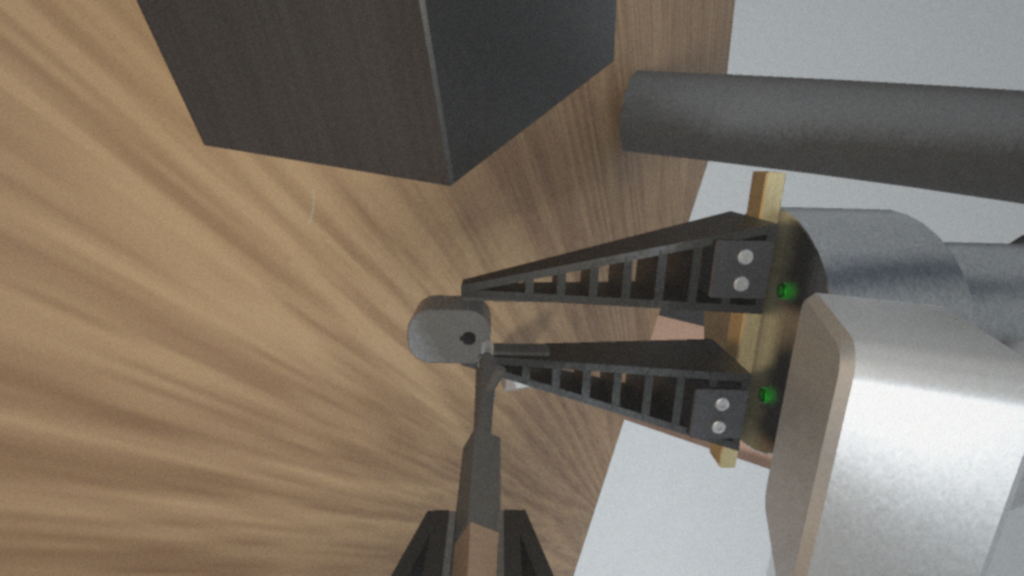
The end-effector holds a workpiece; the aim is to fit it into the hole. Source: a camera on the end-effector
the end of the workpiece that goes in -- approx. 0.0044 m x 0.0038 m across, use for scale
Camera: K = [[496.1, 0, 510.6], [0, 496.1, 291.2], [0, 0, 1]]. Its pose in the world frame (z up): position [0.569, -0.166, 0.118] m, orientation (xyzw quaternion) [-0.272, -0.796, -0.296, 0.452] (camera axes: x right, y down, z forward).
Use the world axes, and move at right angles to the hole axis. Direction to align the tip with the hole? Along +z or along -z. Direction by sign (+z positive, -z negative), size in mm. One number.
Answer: -5
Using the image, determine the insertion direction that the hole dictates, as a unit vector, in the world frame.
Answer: [-0.72, 0.50, -0.48]
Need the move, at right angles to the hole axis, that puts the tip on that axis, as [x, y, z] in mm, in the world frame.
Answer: [1.4, -2.9, -5.2]
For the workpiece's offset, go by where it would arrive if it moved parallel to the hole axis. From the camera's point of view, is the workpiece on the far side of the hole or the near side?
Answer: The far side
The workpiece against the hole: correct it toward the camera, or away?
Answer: toward the camera
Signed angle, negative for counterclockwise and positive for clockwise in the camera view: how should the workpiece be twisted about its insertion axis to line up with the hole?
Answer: -26°
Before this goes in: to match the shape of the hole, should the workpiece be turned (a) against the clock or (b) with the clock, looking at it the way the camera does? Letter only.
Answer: a
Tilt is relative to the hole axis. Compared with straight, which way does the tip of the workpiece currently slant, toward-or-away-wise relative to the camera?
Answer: Toward the camera
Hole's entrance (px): (468, 338)
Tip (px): (487, 346)
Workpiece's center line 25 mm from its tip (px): (484, 391)
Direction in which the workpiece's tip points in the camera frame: [-0.02, -0.36, 0.93]
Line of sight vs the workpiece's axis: 27 degrees
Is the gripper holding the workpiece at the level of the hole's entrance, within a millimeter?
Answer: Yes
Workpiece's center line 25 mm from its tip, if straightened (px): (485, 383)
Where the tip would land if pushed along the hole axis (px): (487, 345)
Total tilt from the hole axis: 5 degrees
